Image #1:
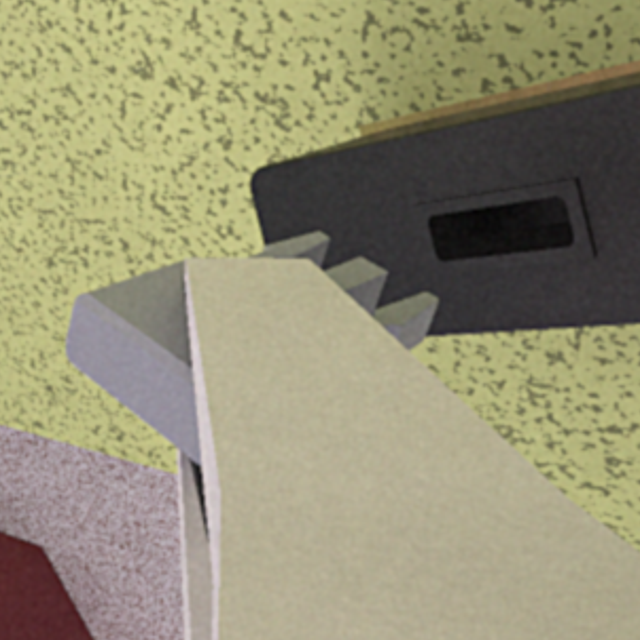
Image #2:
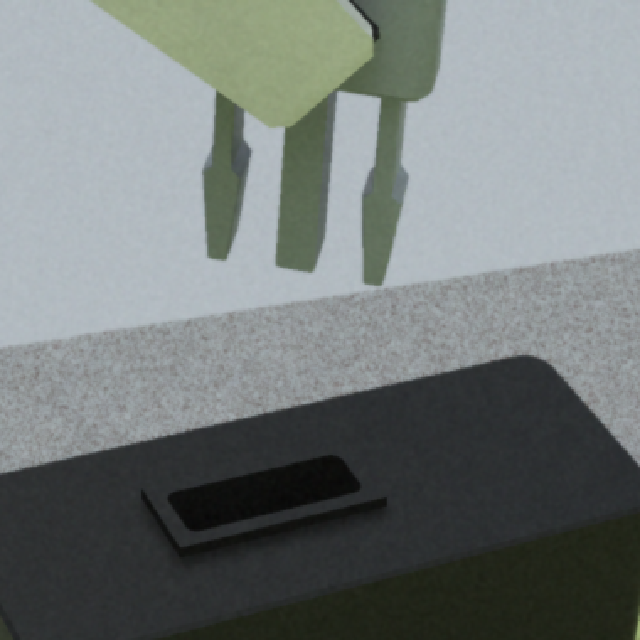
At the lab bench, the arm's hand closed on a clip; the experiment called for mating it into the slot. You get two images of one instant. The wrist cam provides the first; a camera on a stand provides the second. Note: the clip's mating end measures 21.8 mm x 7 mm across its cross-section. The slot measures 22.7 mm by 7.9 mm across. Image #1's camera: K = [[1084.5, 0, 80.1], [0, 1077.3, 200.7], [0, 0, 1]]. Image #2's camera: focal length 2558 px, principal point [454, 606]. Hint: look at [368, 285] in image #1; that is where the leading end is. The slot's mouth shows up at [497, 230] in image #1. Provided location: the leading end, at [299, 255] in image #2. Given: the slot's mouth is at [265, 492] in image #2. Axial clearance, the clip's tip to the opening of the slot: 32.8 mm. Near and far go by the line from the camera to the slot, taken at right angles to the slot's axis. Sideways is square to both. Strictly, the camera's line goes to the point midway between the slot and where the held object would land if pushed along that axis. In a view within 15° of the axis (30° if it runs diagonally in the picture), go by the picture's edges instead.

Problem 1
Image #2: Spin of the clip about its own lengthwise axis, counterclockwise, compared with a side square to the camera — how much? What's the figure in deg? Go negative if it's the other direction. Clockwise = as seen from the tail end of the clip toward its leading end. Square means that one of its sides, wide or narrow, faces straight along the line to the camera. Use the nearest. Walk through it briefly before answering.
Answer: Across its leading end, its midline runs from [213, 241] to [386, 269]
Square to the camera, that would run from [211, 247] to [387, 263]
So it's rolled about 8° clockwise
So: -8
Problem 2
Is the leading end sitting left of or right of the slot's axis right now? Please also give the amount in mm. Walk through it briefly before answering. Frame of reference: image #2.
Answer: Leading end at [299, 255], slot at [265, 492]
Gap along the axis ≈ 32.8 mm
Pushed straight in, it lands at [287, 487]
Its miss has a component of 21.5 px right
Scale that way ≈ 8.41 px/mm
Offset = 21.5 / 8.41 = 2.6 mm
So: 2.6 mm right
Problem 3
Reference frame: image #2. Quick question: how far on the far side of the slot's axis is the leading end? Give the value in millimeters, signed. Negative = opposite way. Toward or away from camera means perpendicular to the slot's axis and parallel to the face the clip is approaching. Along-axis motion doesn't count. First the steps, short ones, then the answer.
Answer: Image #2: leading end at [299, 255], slot at [265, 492]
Image #1: leading end at [368, 285], slot at [497, 230]
Let g be the gap along the axis, d the offset away from image #2's camera, and s the offset to the right in image #2
s ≈ 2.6 mm
In image #2 it looks 26.4 mm out along the axis: 0.79 g + 0.62 d = 26.4
In image #1 it looks -0.9 mm across the axis (down is positive): 0.73 d - 0.68 s = -0.9
Solving: g = 32.5 mm, d = 1.2 mm
So: 1.2
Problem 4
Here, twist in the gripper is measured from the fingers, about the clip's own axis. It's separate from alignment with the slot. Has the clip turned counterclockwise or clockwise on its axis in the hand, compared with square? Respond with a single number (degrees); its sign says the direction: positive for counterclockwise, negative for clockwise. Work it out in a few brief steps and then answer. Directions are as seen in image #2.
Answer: Across its leading end, its midline runs from [213, 241] to [386, 269]
Square in the fingers, that would run from [211, 251] to [387, 259]
So it's rolled about 12° clockwise
So: -12
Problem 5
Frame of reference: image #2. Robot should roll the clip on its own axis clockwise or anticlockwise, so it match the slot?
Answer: anticlockwise
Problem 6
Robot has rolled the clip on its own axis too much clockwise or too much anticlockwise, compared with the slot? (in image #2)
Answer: clockwise
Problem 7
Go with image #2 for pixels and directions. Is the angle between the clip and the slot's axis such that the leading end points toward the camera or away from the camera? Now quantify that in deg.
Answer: 1° away
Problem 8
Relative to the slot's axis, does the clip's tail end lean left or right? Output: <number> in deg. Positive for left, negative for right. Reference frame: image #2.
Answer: -1
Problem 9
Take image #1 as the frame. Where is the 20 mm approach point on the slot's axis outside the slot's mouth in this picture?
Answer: [433, 261]
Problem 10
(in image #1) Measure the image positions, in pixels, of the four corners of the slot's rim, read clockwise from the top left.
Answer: [425, 216], [564, 194], [576, 246], [437, 262]
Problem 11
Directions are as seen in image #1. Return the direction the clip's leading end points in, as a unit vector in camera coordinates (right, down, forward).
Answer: [0.72, -0.19, 0.66]
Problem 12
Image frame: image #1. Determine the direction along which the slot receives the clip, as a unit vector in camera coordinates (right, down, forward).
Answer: [0.71, -0.20, 0.67]
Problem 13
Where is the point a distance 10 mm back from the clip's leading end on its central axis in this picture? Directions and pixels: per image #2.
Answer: [305, 178]
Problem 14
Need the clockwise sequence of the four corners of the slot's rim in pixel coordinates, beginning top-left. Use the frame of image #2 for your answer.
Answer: [163, 494], [337, 452], [365, 490], [189, 533]
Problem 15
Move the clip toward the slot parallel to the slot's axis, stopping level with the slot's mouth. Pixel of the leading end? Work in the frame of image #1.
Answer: [480, 232]
